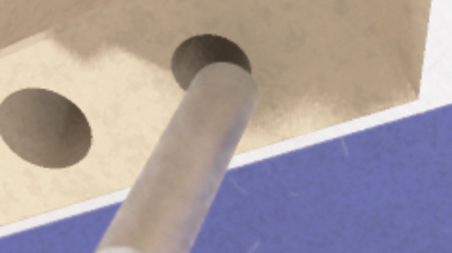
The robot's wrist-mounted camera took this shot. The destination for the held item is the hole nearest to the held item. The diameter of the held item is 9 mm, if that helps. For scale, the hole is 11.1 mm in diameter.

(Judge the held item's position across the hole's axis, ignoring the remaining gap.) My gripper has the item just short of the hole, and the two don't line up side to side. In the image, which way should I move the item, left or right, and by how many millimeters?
Left, 2.9 mm

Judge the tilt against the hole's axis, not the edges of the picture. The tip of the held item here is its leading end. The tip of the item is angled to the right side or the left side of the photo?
It is angled to the right side.

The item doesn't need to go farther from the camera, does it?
Yes, it does.

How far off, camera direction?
1.3 mm too close to the camera.

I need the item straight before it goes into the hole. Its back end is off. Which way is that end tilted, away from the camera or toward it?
Toward the camera.

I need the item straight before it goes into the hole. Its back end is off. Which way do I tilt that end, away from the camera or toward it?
Away from the camera.
